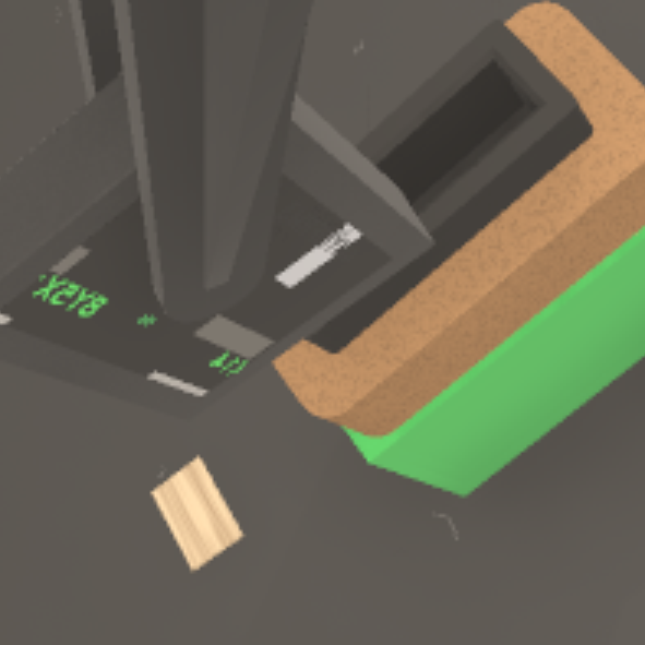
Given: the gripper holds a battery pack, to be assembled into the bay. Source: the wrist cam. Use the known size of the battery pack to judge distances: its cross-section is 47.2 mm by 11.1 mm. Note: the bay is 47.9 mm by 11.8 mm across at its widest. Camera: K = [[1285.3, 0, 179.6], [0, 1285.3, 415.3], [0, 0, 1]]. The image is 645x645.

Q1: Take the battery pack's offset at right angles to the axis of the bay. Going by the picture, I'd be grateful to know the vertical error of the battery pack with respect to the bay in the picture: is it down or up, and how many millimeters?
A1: Down, 24.0 mm
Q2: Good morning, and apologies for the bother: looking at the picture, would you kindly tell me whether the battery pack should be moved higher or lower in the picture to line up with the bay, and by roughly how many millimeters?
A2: Higher, by 24.0 mm
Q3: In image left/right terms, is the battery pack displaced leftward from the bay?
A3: Yes
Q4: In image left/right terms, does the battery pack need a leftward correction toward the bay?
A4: No
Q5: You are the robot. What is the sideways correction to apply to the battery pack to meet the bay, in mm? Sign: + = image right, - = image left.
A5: +12.0 mm
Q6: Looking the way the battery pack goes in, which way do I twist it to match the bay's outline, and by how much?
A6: Counterclockwise, 6°
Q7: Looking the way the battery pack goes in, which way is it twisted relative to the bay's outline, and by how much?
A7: Clockwise, 6°
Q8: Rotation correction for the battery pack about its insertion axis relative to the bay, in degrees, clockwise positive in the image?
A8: -6
